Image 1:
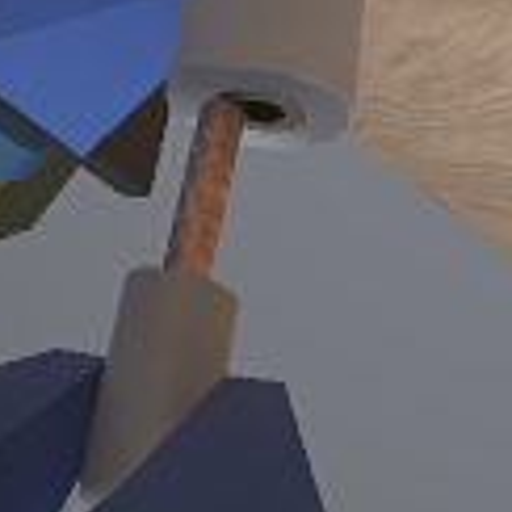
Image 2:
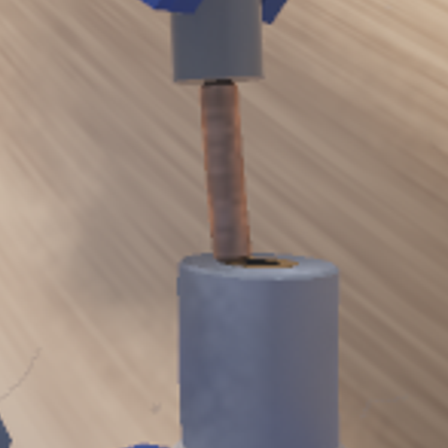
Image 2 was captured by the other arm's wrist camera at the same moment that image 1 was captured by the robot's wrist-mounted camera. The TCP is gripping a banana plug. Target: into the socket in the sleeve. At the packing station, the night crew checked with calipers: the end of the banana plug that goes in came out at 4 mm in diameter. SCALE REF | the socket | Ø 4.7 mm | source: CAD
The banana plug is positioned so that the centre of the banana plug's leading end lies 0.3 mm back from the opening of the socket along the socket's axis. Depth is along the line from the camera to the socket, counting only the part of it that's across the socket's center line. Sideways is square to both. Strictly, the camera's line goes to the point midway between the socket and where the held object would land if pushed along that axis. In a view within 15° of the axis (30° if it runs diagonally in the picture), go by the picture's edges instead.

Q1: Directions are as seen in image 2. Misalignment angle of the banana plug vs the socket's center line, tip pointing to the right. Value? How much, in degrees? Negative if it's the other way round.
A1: 7
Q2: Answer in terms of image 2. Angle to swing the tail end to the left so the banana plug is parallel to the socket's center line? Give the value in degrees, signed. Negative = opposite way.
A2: -7
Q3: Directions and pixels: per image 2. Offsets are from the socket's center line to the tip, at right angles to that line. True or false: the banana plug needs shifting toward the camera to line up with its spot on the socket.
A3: False
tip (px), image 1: (224, 106)
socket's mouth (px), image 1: (258, 111)
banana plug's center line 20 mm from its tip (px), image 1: (177, 316)
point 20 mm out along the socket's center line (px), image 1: (234, 330)
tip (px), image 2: (233, 261)
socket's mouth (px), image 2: (258, 262)
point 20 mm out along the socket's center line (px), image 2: (266, 66)
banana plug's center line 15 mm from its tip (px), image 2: (220, 110)
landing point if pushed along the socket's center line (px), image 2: (233, 263)
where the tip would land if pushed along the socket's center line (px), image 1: (225, 103)
